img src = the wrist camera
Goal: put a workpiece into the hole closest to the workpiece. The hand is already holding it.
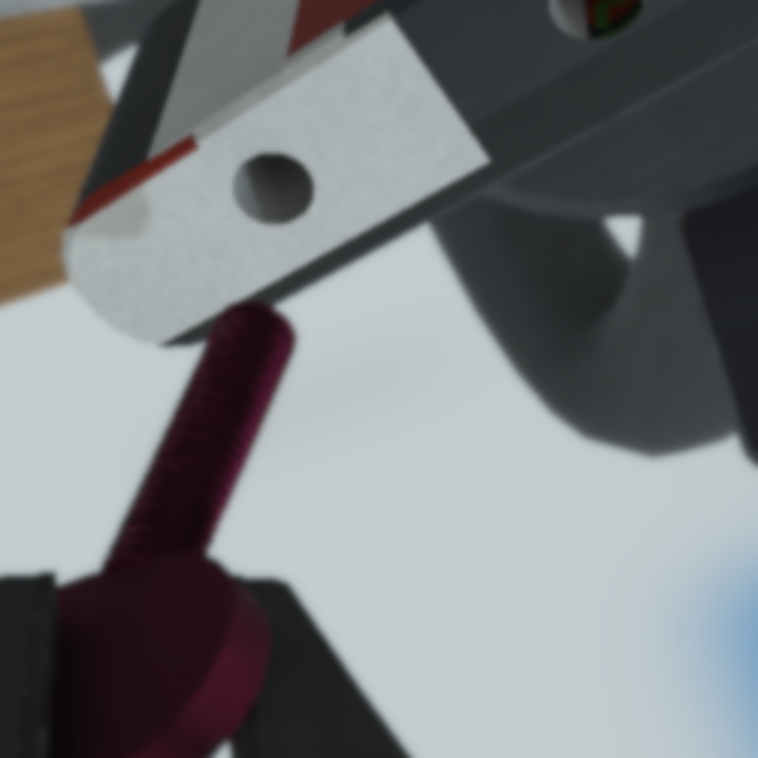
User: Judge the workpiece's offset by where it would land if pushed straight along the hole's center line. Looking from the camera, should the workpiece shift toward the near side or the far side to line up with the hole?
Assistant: Near side
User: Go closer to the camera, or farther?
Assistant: Closer.
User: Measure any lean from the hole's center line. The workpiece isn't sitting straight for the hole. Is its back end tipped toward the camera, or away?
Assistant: Away
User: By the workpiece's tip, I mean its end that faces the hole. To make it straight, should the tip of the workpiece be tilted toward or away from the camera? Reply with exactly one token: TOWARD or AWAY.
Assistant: AWAY
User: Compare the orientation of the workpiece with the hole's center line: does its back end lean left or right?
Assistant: left
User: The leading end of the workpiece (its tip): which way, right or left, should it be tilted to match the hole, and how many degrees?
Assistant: Left, 10°
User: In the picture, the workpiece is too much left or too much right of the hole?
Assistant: Too much right
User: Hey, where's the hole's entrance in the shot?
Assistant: [273, 189]
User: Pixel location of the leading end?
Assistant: [258, 329]
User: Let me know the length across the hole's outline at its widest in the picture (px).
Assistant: 83 px
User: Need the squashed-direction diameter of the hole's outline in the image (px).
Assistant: 72 px
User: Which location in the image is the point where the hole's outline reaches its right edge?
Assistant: [314, 196]
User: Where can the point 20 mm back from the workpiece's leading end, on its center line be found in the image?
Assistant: [160, 546]
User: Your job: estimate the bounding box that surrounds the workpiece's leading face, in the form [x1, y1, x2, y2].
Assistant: [219, 298, 298, 359]
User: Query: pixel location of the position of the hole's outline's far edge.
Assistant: [266, 224]
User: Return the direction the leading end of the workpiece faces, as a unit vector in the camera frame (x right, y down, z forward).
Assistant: [0.35, -0.74, 0.57]
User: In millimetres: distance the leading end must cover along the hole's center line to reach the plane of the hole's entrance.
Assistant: 13.1 mm
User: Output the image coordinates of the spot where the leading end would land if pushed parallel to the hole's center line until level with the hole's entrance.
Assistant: [277, 230]
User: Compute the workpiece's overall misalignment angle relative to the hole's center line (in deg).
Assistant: 14 degrees
